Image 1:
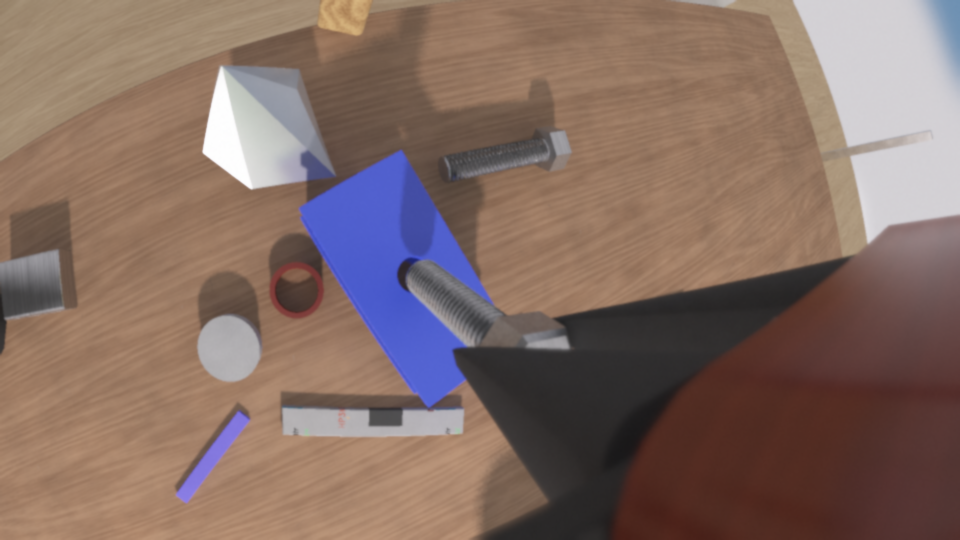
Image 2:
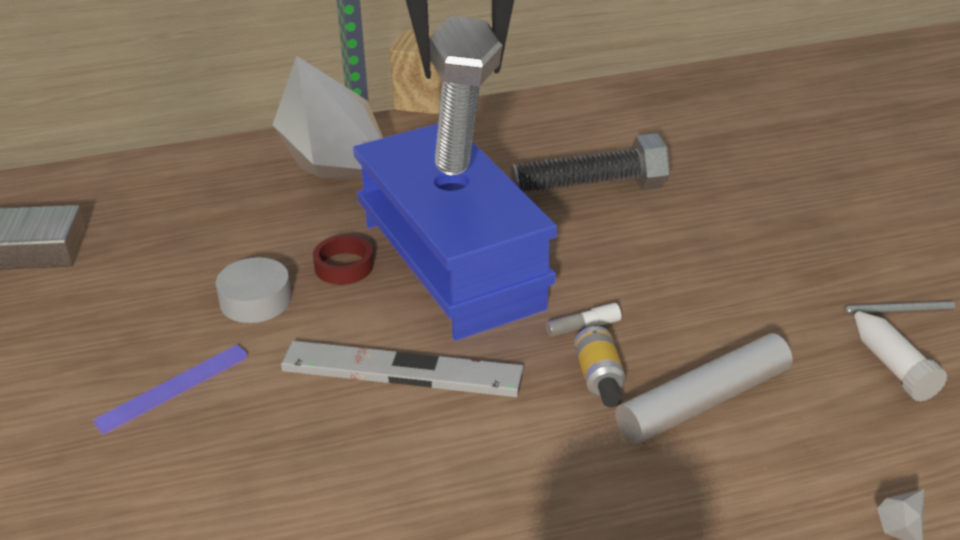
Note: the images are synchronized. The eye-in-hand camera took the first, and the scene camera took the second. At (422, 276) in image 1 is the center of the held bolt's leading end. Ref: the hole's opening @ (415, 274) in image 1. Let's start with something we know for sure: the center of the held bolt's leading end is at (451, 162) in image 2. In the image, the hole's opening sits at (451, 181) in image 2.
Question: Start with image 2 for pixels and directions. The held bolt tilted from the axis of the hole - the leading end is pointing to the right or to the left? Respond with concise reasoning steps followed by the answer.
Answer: Leading end at (451, 162)
50 mm back along its center line: (458, 104)
If it were straight, that would be at (448, 82)
The difference has a component of 8.8 px to the right
At about 1.88 px/mm, that's 8.8 / 1.88 = 4.7 mm
Its tail end leans asin(4.7 / 50) = 5° that way, so its leading end points to the left
So: left
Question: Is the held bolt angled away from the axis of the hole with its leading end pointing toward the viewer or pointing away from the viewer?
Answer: away
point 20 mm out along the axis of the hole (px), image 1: (424, 274)
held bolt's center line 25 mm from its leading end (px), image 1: (443, 294)
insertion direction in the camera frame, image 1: [-0.39, 0.03, 0.92]
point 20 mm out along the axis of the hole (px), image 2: (450, 151)
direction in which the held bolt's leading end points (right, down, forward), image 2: [-0.09, 0.53, 0.84]
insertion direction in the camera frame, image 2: [0.02, 0.80, 0.60]
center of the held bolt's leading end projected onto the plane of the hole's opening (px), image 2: (452, 182)
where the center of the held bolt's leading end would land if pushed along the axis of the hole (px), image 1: (416, 277)
